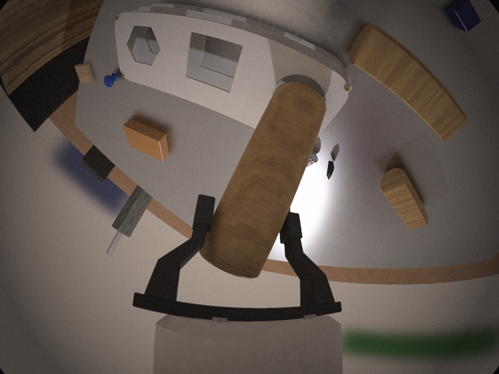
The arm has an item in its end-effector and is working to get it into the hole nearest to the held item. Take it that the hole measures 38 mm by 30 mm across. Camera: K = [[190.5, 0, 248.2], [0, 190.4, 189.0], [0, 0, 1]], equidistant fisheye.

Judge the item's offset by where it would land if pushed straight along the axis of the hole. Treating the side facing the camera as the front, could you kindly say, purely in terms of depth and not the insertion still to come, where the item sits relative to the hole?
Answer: In front of it
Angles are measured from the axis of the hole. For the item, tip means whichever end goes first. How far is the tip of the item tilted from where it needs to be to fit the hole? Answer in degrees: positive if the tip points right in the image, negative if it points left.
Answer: +4°
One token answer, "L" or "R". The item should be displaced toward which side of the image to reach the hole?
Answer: L
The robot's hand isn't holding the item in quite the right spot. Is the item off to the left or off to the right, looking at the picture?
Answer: It's off to the right.
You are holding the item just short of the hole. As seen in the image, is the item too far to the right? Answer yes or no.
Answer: Yes
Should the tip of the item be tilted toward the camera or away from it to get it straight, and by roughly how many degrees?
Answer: Away from the camera, 22°
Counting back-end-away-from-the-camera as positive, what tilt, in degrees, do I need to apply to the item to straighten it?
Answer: -22 degrees
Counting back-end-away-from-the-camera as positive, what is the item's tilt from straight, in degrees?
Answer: 22 degrees
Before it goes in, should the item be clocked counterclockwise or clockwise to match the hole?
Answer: counterclockwise
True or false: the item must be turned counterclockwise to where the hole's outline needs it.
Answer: True
